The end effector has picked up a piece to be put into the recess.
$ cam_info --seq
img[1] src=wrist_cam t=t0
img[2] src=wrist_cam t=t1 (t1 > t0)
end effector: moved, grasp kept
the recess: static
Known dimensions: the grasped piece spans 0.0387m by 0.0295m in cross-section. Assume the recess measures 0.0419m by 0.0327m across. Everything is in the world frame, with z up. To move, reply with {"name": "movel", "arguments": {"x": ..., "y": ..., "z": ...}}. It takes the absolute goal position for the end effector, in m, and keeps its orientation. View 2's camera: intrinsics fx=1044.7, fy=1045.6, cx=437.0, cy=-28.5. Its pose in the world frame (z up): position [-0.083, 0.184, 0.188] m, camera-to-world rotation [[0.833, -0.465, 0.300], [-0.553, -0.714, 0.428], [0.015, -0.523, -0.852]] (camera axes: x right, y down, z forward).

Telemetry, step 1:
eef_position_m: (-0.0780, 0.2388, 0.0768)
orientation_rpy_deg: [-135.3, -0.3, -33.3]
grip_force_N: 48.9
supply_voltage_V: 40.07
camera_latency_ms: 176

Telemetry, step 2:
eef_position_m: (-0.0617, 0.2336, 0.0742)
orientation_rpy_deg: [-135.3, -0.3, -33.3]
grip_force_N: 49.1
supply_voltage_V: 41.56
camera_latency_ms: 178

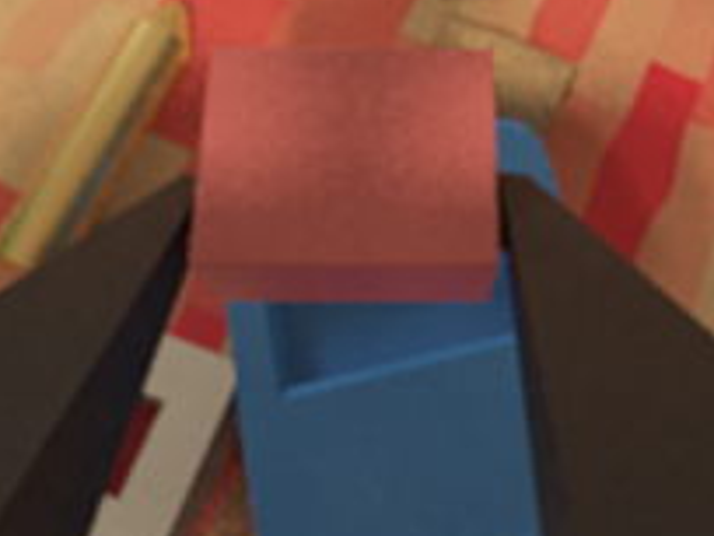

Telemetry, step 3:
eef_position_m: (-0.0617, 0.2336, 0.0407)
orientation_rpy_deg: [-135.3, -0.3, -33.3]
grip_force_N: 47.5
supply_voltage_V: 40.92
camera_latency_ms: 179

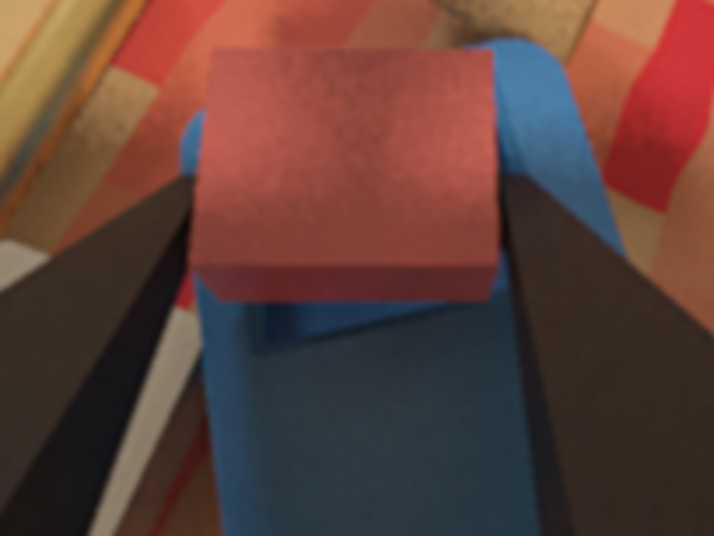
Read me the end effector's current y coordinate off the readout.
0.2336 m

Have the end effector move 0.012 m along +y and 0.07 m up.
{"name": "movel", "arguments": {"x": -0.0617, "y": 0.2456, "z": 0.1107}}

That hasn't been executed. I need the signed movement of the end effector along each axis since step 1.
(0.0163, -0.0052, -0.0361)
